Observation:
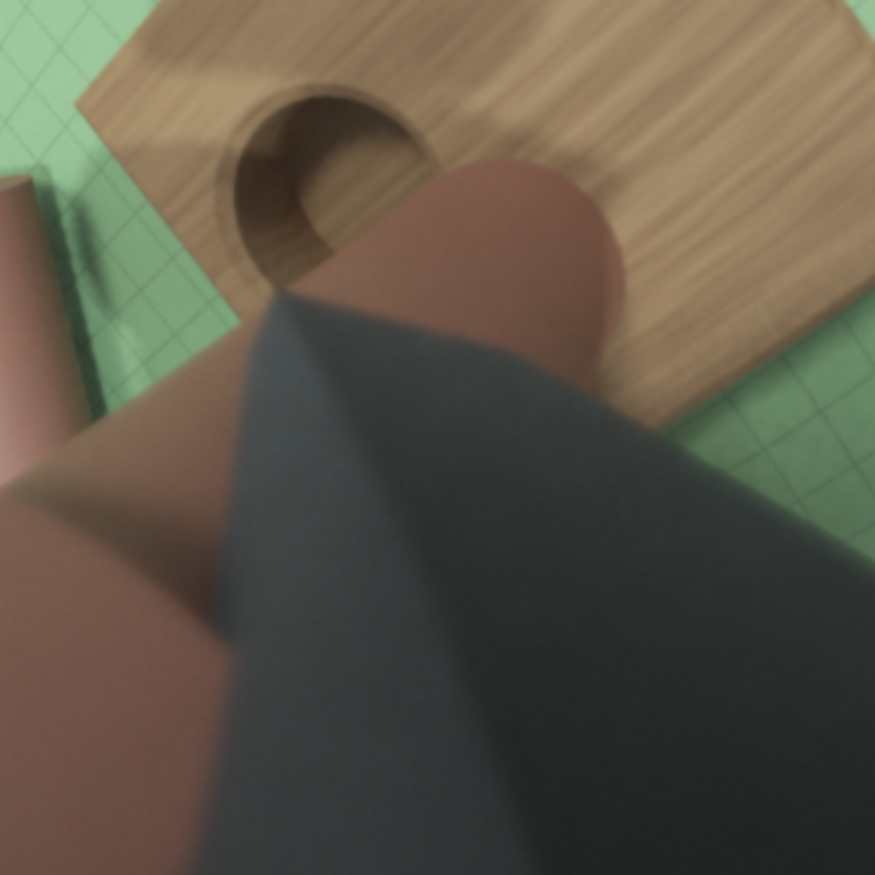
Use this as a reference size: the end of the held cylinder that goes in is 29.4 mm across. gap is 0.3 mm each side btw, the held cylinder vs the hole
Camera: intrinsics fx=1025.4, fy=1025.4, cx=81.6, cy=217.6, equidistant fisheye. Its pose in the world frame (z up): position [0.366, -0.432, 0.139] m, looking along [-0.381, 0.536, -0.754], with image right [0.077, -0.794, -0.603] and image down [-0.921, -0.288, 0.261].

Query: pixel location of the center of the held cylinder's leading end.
(506, 279)
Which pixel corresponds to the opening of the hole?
(328, 214)
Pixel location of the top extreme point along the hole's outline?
(336, 99)
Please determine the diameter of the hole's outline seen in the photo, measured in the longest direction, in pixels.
234 px
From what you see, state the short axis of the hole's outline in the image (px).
204 px
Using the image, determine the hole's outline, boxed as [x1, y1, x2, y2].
[227, 98, 439, 325]
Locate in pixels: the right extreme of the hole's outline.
(439, 239)
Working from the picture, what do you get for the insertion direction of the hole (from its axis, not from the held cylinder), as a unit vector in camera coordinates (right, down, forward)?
[0.60, -0.26, 0.75]
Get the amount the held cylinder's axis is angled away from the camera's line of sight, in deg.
23.6 deg
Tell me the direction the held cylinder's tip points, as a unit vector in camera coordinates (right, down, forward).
[0.60, -0.26, 0.75]
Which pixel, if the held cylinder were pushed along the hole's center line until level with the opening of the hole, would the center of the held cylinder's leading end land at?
(507, 279)
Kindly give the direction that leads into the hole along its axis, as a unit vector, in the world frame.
[0.00, 0.00, -1.00]
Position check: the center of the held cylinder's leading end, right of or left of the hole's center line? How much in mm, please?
Right, 24.2 mm
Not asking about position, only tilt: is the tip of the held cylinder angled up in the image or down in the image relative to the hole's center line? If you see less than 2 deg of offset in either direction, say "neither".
neither
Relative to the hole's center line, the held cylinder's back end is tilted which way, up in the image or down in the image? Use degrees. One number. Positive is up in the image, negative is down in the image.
0.0
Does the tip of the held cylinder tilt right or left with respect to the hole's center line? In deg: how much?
0.0 deg
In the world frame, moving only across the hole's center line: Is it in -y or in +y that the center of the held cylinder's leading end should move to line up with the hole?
+y
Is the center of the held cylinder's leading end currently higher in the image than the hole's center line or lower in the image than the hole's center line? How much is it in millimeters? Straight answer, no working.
Lower, 3.0 mm
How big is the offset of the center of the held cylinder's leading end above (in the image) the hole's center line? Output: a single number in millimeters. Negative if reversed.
-3.0
